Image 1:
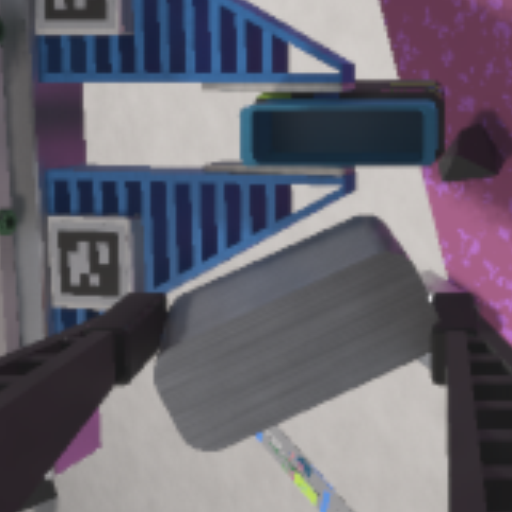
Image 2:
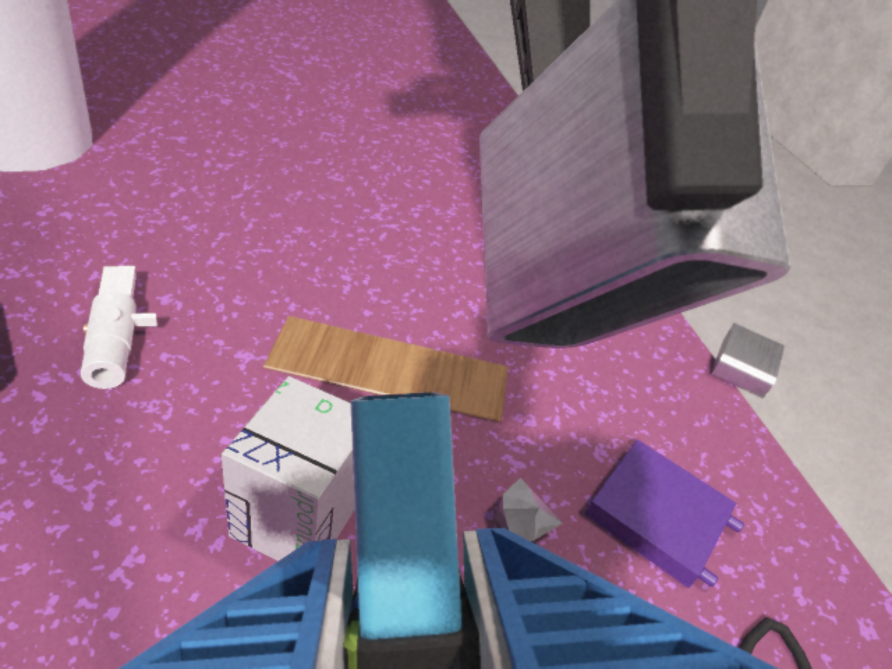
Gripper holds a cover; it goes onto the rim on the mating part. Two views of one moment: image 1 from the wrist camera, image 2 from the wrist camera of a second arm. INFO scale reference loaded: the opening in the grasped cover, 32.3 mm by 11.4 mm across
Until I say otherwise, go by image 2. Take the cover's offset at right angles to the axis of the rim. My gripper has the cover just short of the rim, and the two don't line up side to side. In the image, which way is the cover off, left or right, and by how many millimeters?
Right, 24.9 mm
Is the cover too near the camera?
Yes
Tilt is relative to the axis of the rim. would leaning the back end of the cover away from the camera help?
no
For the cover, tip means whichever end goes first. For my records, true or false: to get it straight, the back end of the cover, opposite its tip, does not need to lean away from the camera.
True
